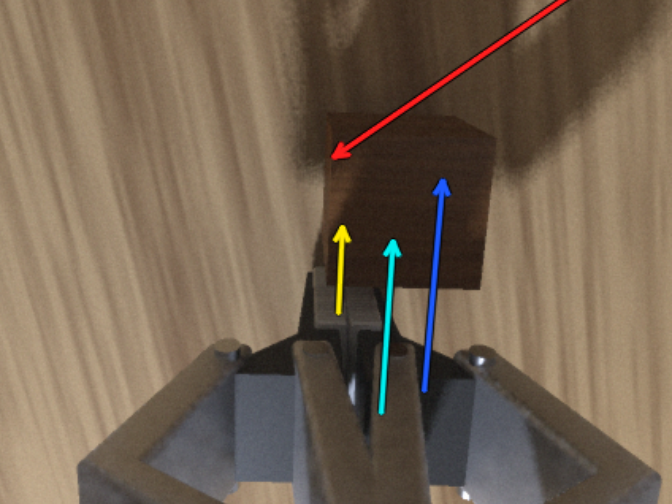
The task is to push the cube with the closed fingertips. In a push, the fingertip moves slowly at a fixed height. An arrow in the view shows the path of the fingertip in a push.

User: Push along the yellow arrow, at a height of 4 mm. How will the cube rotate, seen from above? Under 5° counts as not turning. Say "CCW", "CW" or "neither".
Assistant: CW
